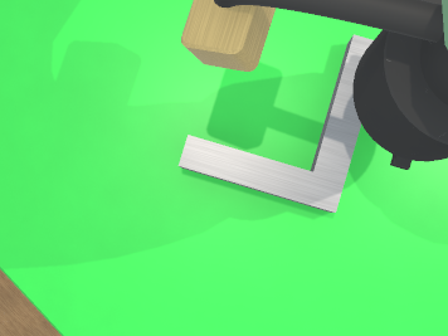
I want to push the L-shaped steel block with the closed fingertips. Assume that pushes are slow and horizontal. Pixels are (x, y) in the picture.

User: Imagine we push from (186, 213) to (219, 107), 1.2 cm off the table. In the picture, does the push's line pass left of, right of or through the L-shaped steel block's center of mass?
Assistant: Left of it

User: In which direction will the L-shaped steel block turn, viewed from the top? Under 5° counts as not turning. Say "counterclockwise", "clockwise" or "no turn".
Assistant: clockwise
